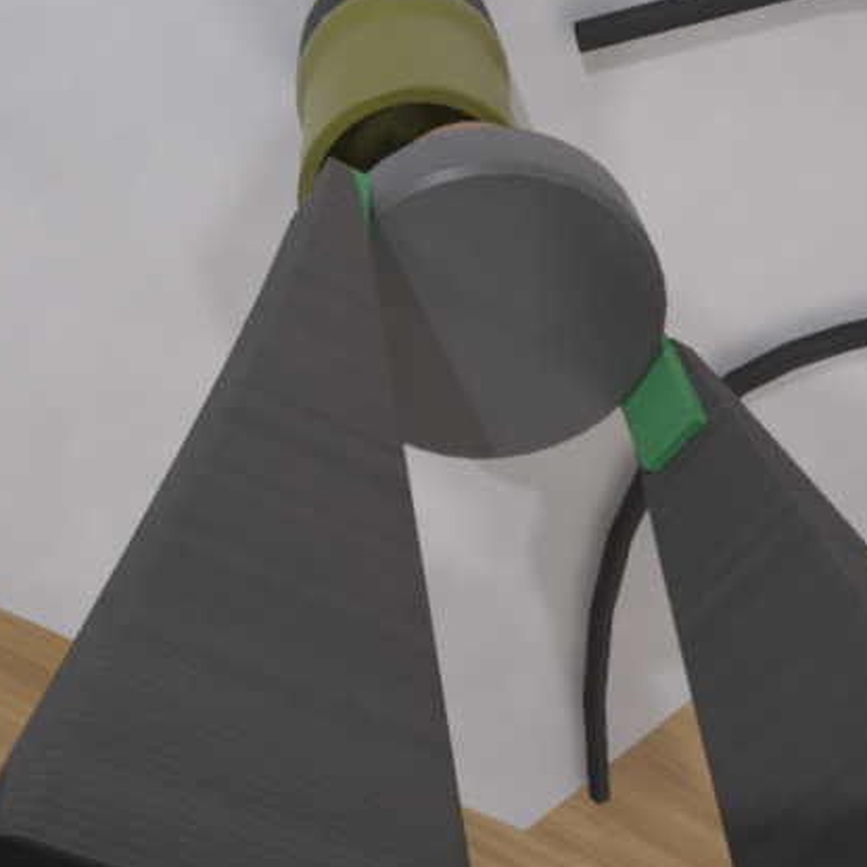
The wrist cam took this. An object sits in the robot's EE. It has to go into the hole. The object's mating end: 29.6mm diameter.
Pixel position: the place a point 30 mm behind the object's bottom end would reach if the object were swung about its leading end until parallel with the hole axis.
(492, 311)
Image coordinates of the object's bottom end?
(468, 203)
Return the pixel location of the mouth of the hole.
(415, 199)
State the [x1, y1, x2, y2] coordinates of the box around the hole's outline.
[313, 102, 518, 287]
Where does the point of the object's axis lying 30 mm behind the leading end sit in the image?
(486, 309)
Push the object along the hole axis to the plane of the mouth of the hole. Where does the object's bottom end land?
(467, 198)
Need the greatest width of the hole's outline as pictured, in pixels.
205 px
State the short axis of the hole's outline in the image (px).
184 px
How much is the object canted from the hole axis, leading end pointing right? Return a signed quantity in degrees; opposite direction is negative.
1
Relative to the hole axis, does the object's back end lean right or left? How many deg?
left, 1°
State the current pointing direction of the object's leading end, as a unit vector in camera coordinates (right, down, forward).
[0.05, -0.51, 0.86]
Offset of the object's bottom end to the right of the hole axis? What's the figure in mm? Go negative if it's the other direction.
7.5
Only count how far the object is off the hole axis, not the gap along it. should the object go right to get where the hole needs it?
no
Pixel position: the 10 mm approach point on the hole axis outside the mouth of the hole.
(419, 230)
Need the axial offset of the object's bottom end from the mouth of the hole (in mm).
1.8 mm
